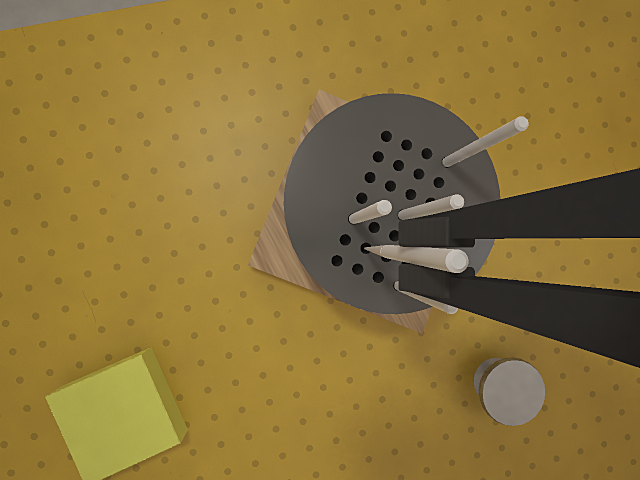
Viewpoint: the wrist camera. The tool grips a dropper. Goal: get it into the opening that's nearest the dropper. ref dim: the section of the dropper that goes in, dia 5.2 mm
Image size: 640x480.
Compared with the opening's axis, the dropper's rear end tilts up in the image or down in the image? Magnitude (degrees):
1° down
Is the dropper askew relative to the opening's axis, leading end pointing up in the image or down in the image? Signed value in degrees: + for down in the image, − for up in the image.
-1
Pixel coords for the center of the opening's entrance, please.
(365, 248)
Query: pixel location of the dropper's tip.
(365, 248)
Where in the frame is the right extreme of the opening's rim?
(371, 248)
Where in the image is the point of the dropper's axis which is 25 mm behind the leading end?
(375, 249)
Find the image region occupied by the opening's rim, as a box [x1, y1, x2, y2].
[360, 242, 371, 253]
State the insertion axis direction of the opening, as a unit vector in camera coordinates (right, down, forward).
[-0.08, 0.01, 1.00]
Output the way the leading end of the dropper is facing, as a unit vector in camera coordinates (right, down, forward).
[-0.06, 0.00, 1.00]
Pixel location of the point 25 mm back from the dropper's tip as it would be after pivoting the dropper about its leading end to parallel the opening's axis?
(375, 249)
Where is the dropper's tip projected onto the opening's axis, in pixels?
(366, 248)
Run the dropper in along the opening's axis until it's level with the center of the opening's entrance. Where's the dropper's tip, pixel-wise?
(364, 248)
